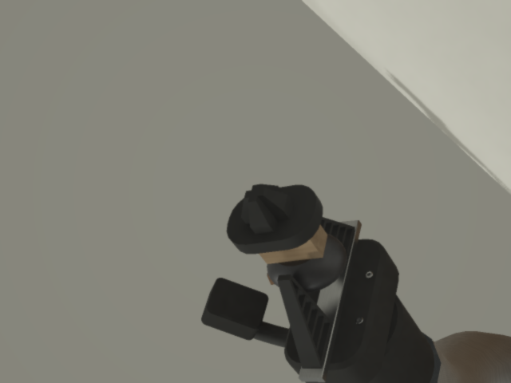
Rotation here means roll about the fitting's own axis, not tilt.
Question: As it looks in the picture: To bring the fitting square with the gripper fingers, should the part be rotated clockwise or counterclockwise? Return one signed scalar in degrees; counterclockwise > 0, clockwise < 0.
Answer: -2.9
